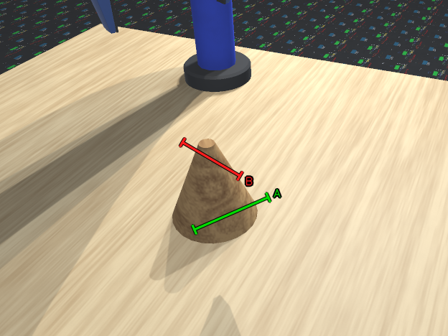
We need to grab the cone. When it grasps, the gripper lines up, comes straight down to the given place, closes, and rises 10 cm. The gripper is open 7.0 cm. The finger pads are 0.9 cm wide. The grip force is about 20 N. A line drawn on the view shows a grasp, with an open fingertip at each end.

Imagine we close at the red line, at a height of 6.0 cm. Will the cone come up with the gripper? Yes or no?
Yes
